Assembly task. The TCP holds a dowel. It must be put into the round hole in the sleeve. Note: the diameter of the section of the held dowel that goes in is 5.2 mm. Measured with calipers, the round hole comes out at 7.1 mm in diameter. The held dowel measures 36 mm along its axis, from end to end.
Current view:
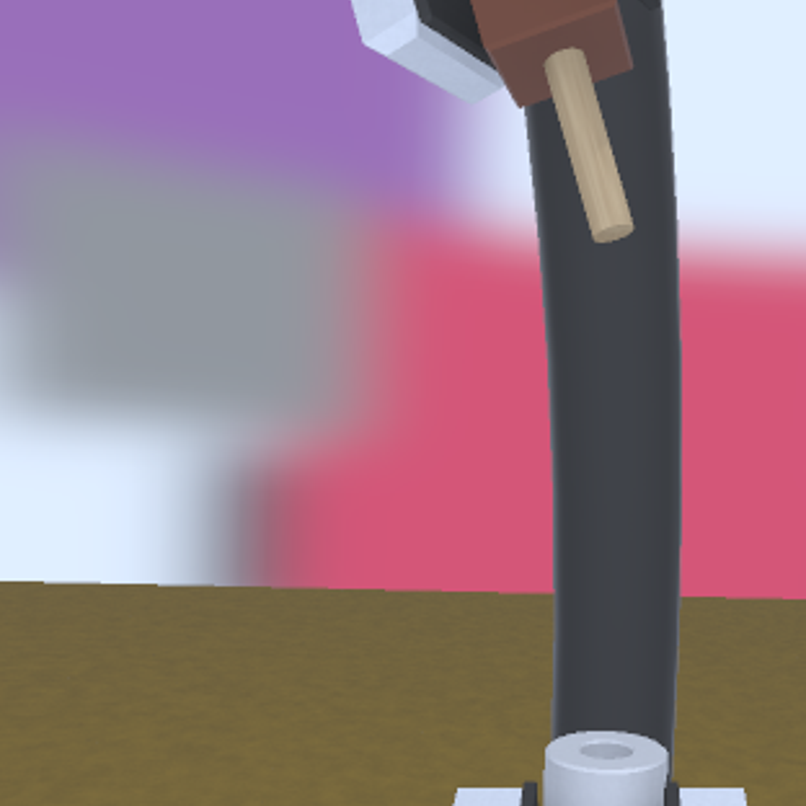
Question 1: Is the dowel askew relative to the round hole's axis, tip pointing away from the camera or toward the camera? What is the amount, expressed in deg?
Toward, 8°

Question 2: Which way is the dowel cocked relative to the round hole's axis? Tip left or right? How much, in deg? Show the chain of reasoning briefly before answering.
Tip at [613, 233]
20 mm back along its center line: [569, 78]
If it were straight, that would be at [619, 63]
The difference has a component of 50.5 px left
At about 8.18 px/mm, that's 50.5 / 8.18 = 6.2 mm
Its tail end leans asin(6.2 / 20) = 18° that way, so its tip points right
=> Right, 18°

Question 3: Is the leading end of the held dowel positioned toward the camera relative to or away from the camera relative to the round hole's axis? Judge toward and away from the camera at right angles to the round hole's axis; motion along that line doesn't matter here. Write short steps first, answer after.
Tip at [613, 233], round hole at [606, 749]
Gap along the axis ≈ 66.6 mm
Pushed straight in, it lands at [594, 756]
Its miss has a component of 7.7 px toward the camera
Scale that way ≈ 2.5 px/mm
Offset = 7.7 / 2.5 = 3.1 mm
=> Toward

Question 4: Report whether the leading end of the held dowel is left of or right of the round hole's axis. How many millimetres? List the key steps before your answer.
Tip at [613, 233], round hole at [606, 749]
Gap along the axis ≈ 66.6 mm
Pushed straight in, it lands at [594, 756]
Its miss has a component of 11.7 px left
Scale that way ≈ 7.55 px/mm
Offset = 11.7 / 7.55 = 1.5 mm
=> Left, 1.5 mm
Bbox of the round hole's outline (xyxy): [580, 740, 633, 758]
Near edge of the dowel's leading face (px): [612, 226]
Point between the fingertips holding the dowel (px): [546, 15]
